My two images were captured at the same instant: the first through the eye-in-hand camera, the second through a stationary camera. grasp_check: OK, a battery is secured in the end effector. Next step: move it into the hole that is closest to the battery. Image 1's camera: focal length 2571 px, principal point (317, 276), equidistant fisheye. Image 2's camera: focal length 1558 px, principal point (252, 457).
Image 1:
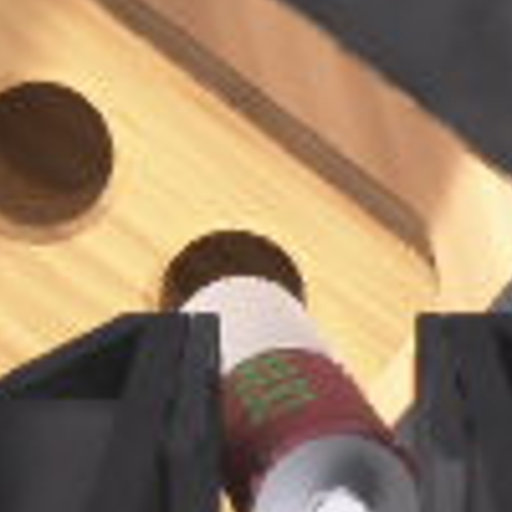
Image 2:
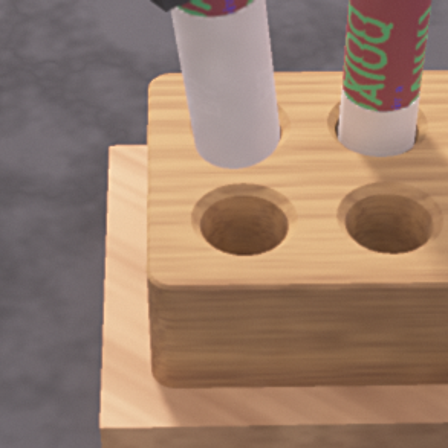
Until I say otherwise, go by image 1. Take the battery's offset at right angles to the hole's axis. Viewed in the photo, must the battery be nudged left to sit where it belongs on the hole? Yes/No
Yes
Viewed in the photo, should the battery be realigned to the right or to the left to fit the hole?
Left
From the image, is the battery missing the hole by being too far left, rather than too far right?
No
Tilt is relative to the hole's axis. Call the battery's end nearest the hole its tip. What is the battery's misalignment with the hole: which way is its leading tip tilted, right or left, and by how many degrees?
Left, 9 degrees
